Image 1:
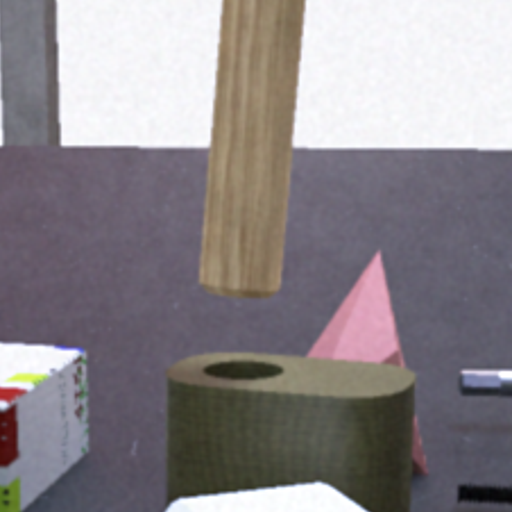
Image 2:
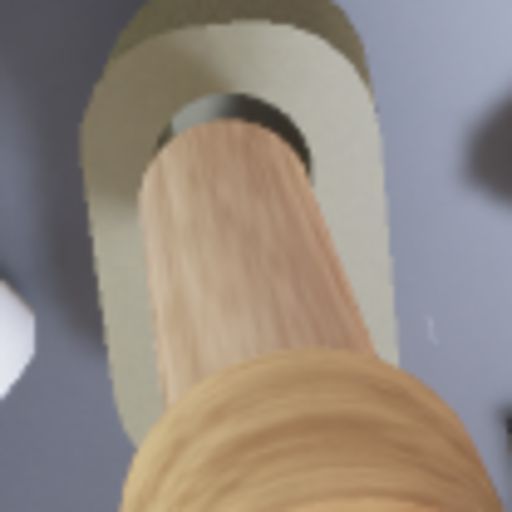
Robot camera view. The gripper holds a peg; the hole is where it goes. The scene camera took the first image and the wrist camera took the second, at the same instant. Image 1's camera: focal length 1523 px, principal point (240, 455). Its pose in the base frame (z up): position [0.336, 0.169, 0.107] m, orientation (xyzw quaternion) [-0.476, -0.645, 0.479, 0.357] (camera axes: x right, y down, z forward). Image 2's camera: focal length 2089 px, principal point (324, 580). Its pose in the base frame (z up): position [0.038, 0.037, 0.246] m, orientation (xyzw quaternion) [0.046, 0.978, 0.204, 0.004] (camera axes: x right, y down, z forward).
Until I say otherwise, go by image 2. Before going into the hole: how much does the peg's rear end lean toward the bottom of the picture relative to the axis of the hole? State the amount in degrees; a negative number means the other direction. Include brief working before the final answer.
Leading end at (225, 200)
50 mm back along its center line: (272, 390)
If it were straight, that would be at (202, 361)
The difference has a component of 30.7 px toward the bottom of the picture
At about 13.14 px/mm, that's 30.7 / 13.14 = 2.3 mm
Its rear end leans asin(2.3 / 50) = 3° that way, so its leading end points toward the top of the picture
Final answer: 3
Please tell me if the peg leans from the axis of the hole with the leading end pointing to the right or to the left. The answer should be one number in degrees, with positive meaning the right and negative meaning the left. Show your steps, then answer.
Leading end at (225, 200)
50 mm back along its center line: (272, 390)
If it were straight, that would be at (202, 361)
The difference has a component of 69.7 px to the right
At about 13.75 px/mm, that's 69.7 / 13.75 = 5.1 mm
Its rear end leans asin(5.1 / 50) = 6° that way, so its leading end points to the left
Final answer: -6
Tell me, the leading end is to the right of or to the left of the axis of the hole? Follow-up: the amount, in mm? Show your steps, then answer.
Leading end at (225, 200), hole at (232, 174)
Gap along the axis ≈ 15.4 mm
Pushed straight in, it lands at (230, 165)
Its miss has a component of 2.3 px to the left
Scale that way ≈ 9.88 px/mm
Offset = 2.3 / 9.88 = 0.2 mm
Final answer: 0.2 mm left
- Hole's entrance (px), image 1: (243, 370)
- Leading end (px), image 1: (238, 294)
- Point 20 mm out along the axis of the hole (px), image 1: (243, 271)
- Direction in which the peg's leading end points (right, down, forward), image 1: [-0.09, 0.97, 0.21]
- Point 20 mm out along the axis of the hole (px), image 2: (226, 222)
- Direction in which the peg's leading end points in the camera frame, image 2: [-0.11, -0.44, 0.89]
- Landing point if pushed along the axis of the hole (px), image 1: (238, 369)
